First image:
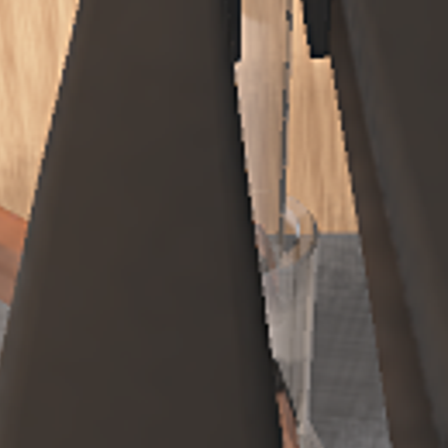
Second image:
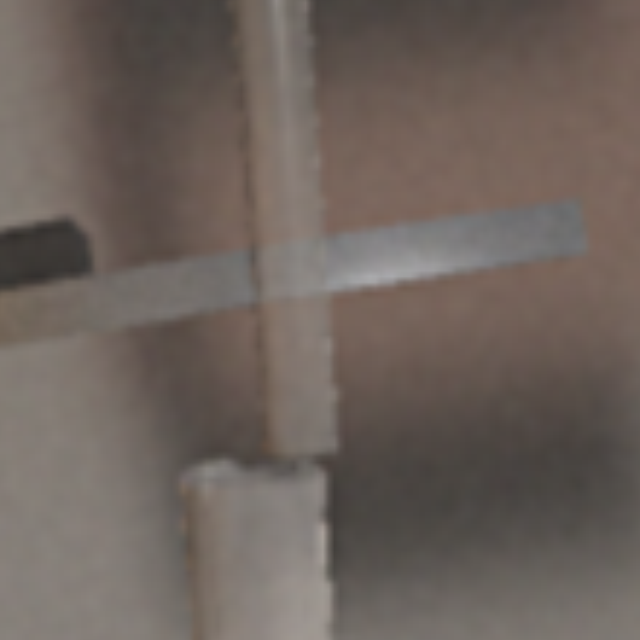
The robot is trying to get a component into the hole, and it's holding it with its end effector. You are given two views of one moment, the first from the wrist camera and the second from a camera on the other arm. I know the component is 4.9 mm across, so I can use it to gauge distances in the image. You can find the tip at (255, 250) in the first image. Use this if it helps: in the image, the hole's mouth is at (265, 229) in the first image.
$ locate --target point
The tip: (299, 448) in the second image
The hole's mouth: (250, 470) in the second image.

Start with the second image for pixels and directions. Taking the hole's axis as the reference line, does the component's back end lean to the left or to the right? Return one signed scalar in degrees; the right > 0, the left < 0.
0.0

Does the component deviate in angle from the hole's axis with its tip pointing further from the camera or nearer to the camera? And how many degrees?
0.0 deg

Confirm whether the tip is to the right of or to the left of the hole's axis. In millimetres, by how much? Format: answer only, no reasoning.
3.3 mm right

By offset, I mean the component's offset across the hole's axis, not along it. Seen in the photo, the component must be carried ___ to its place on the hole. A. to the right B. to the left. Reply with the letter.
B

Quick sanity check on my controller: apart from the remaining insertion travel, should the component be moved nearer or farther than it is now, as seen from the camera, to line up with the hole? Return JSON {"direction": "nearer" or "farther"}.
{"direction": "farther"}

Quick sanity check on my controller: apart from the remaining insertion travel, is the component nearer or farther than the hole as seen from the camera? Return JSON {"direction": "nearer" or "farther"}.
{"direction": "nearer"}

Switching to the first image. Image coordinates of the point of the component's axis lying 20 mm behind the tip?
(258, 104)

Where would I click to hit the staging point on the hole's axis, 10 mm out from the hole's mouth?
(267, 160)

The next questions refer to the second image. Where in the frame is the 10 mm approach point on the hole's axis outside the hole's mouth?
(241, 323)

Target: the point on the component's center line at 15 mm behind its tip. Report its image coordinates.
(285, 223)

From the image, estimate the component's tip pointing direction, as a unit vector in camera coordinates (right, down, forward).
[0.08, 0.96, 0.26]

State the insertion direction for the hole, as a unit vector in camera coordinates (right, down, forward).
[0.08, 0.96, 0.26]

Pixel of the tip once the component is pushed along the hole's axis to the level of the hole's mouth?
(300, 470)

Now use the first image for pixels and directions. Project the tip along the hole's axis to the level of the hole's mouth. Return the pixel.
(255, 260)
